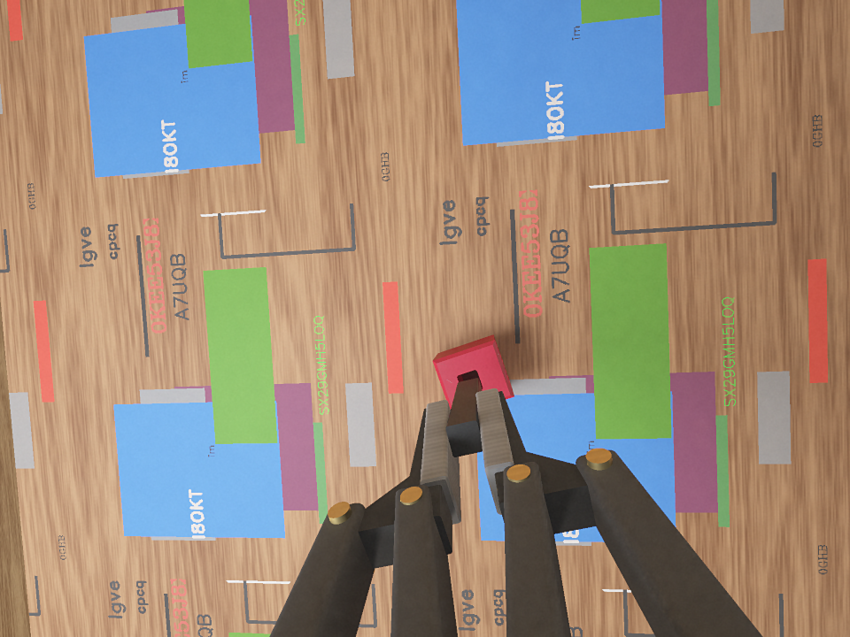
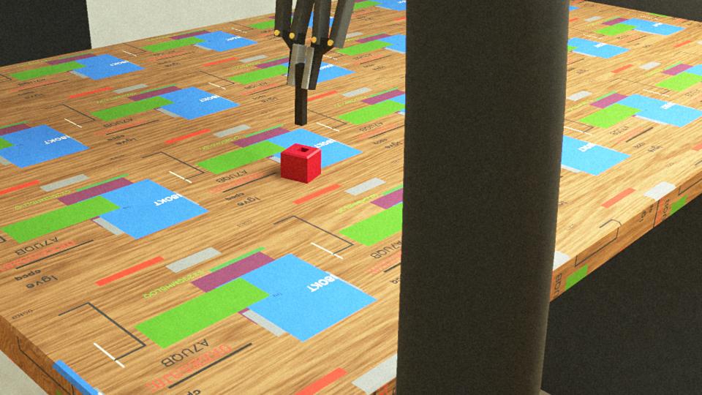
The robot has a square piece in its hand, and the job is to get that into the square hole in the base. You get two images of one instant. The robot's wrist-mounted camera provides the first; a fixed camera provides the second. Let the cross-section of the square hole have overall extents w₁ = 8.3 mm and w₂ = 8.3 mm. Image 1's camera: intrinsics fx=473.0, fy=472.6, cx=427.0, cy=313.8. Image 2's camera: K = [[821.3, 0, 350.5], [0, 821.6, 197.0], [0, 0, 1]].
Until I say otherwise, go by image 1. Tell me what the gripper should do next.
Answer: Twist the square piece 5° counterclockwise, as seen from its back end. Shift the square piece 0.001 m left and 0.002 m toward the bottom of the picture. Then slide it straight in.
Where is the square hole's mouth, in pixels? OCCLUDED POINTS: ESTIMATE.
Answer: [469, 382]
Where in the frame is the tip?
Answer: [470, 390]
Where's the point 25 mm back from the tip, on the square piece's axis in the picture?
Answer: [468, 410]
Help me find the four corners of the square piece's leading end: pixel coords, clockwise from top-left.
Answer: [456, 382], [478, 377], [484, 399], [462, 404]
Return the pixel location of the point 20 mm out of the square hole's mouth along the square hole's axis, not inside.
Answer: [468, 393]
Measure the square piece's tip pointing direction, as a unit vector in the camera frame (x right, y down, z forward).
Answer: [0.12, -0.06, 0.99]
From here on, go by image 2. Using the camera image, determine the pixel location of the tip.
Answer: [300, 123]
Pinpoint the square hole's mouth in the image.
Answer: [303, 149]
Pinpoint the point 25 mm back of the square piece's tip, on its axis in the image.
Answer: [301, 94]
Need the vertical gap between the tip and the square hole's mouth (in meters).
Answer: 0.023
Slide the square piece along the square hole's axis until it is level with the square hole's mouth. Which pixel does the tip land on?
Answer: [300, 149]
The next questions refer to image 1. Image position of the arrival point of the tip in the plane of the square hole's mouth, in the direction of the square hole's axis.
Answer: [472, 378]
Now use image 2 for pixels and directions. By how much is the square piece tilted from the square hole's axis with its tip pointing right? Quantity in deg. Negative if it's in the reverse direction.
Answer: -1
